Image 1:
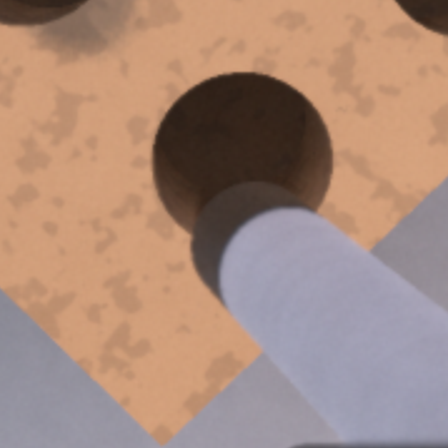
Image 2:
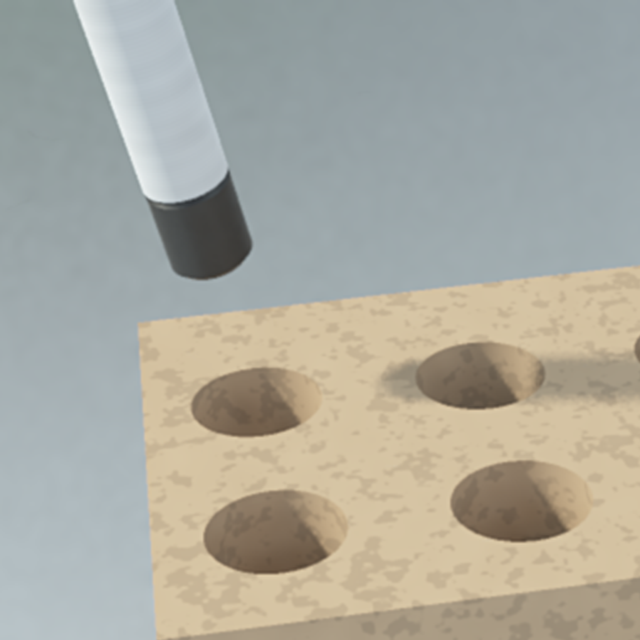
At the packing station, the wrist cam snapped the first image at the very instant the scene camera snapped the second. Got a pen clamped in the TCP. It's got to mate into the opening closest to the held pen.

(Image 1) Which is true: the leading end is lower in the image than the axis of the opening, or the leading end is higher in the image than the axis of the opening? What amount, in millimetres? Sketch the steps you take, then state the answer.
Leading end at (250, 240), opening at (242, 161)
Gap along the axis ≈ 19.6 mm
Pushed straight in, it lands at (242, 208)
Its miss has a component of 47.2 px toward the bottom of the picture
Scale that way ≈ 10.38 px/mm
Offset = 47.2 / 10.38 = 4.5 mm
Final answer: lower, 4.5 mm

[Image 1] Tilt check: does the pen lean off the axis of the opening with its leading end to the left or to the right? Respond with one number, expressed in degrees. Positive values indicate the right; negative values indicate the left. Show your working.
Leading end at (250, 240)
50 mm back along its center line: (434, 411)
If it were straight, that would be at (281, 369)
The difference has a component of 154.8 px to the right
At about 16.22 px/mm, that's 154.8 / 16.22 = 9.5 mm
Its tail end leans asin(9.5 / 50) = 11° that way, so its leading end points to the left
Final answer: -11

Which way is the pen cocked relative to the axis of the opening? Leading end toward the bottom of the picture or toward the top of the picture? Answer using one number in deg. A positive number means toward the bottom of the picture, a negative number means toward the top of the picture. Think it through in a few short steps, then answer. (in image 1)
Leading end at (250, 240)
50 mm back along its center line: (434, 411)
If it were straight, that would be at (281, 369)
The difference has a component of 52.5 px toward the bottom of the picture
At about 15.87 px/mm, that's 52.5 / 15.87 = 3.3 mm
Its tail end leans asin(3.3 / 50) = 4° that way, so its leading end points toward the top of the picture
Final answer: -4

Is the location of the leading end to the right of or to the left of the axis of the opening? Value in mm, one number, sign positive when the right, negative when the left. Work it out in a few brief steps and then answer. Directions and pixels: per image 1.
Leading end at (250, 240), opening at (242, 161)
Gap along the axis ≈ 19.6 mm
Pushed straight in, it lands at (242, 208)
Its miss has a component of 0.9 px to the left
Scale that way ≈ 10.6 px/mm
Offset = 0.9 / 10.6 = 0.1 mm
Final answer: -0.1
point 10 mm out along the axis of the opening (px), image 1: (246, 174)
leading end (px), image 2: (213, 259)
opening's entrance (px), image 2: (256, 401)
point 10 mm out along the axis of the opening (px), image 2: (249, 334)
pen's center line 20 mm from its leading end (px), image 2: (166, 124)
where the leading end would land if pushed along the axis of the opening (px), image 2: (229, 391)

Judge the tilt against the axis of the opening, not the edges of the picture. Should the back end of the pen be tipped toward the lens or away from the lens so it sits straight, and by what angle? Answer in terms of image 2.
Away from the lens, 6°

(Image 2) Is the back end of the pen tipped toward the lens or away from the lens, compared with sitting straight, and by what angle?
Toward the lens, 6°
